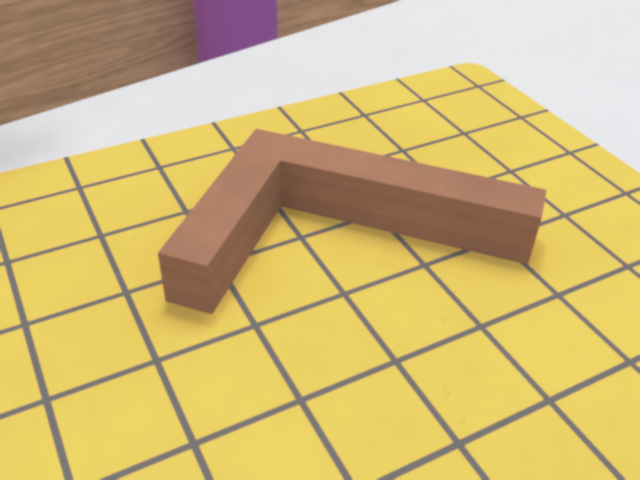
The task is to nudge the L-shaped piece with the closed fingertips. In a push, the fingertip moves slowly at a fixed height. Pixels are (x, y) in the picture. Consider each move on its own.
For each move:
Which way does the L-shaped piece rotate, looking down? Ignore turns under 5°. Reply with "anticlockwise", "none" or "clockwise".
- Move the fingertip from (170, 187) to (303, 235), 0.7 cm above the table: anticlockwise
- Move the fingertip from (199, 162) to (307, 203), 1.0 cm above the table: none
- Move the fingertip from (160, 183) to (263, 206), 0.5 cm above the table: none
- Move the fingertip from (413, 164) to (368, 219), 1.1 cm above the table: clockwise
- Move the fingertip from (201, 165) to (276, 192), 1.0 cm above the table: none
